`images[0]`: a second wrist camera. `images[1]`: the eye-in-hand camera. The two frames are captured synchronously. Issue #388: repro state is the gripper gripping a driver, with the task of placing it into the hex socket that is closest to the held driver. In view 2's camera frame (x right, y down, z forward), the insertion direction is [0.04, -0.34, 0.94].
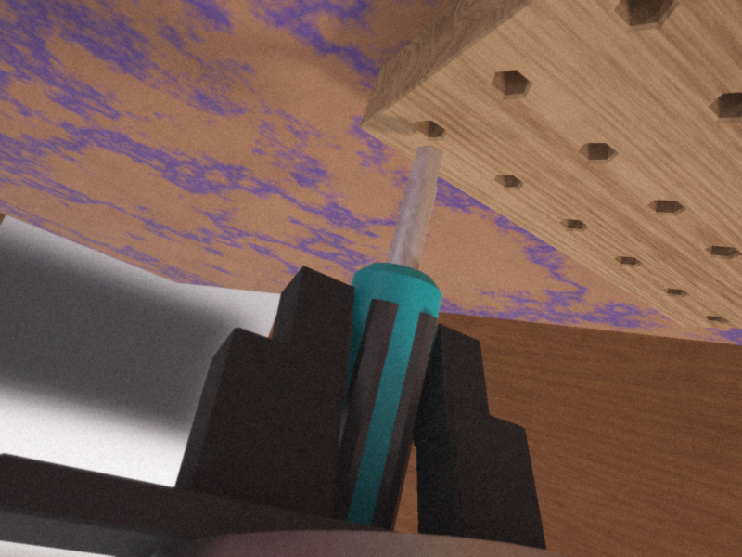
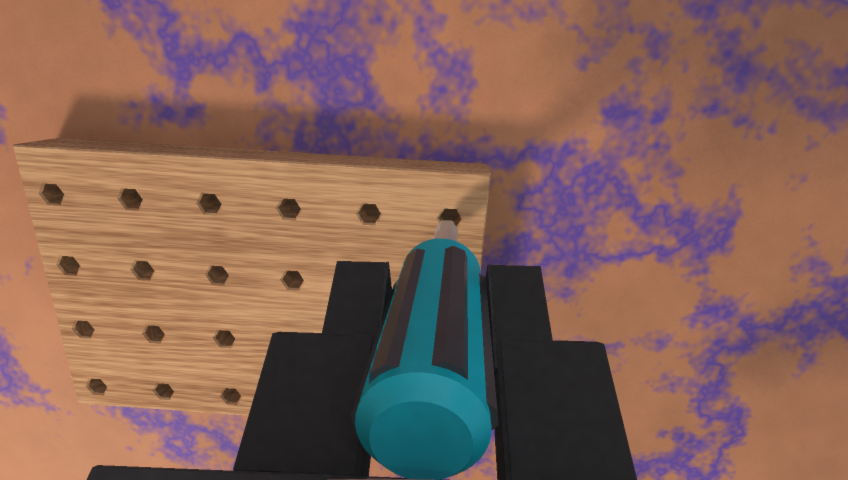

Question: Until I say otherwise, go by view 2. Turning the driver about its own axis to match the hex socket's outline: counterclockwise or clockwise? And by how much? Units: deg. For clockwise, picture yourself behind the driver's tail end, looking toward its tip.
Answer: clockwise, 2.4°
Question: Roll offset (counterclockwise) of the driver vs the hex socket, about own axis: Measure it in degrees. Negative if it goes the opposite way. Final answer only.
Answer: 2.4
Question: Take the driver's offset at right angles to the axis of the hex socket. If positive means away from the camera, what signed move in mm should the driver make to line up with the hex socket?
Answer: -1.8 mm
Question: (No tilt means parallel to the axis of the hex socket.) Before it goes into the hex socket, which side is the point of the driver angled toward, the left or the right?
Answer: It's angled toward the right.
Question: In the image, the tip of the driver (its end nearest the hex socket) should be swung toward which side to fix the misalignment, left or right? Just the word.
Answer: left
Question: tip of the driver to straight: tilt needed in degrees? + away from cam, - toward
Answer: +1.8°
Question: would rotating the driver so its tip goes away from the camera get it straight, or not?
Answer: yes
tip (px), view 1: x=430, y=152
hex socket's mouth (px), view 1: x=429, y=131
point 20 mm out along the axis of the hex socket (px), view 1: x=408, y=195
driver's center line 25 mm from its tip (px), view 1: x=409, y=237
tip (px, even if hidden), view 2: x=446, y=229
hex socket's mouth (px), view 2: x=450, y=219
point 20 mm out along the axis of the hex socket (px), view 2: x=451, y=236
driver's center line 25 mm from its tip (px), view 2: x=443, y=256
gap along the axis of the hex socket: 6.7 mm
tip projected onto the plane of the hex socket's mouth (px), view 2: x=446, y=223
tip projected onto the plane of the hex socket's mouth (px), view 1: x=436, y=131
